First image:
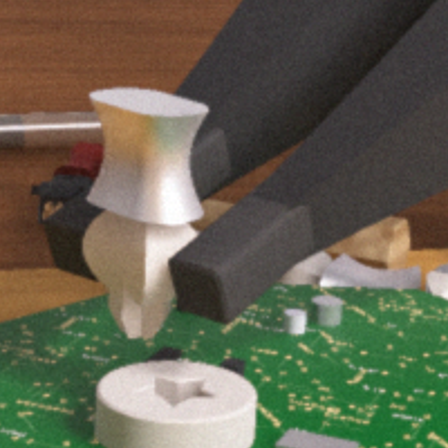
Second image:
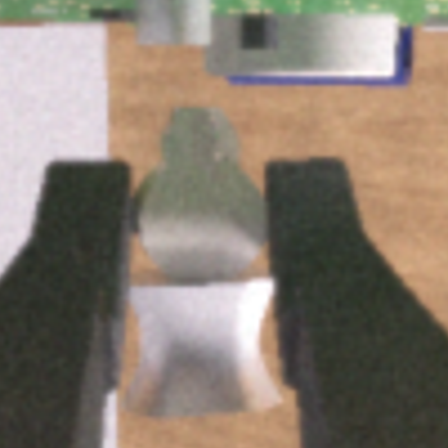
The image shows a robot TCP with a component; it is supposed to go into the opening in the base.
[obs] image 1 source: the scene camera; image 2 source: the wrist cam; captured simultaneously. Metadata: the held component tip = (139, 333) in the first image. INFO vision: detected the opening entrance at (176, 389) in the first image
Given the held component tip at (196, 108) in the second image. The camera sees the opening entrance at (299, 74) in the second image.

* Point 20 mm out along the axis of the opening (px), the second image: (299, 242)
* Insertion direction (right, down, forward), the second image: [0.00, -0.98, -0.18]
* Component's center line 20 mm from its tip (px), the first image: (144, 200)
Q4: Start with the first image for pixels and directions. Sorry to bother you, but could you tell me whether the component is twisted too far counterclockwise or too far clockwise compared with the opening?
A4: Clockwise
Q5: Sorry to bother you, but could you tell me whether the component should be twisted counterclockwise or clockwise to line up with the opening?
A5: Counterclockwise
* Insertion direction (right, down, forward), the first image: [-0.05, 0.95, 0.32]
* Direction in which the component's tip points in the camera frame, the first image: [-0.05, 0.95, 0.32]
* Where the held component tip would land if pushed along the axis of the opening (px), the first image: (139, 356)
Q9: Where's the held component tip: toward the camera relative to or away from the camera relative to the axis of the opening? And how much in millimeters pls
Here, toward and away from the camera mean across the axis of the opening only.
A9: 12.0 mm away
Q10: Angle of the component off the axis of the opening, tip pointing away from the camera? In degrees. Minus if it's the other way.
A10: 0
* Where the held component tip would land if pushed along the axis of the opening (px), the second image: (196, 75)
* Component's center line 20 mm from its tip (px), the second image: (199, 282)
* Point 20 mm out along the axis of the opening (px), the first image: (183, 252)
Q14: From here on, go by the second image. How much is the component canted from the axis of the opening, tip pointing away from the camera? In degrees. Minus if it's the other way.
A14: 0
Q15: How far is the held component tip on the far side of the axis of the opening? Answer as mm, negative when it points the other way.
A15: -5.9
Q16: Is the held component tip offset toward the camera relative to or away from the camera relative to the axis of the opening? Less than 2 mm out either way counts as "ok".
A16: Toward
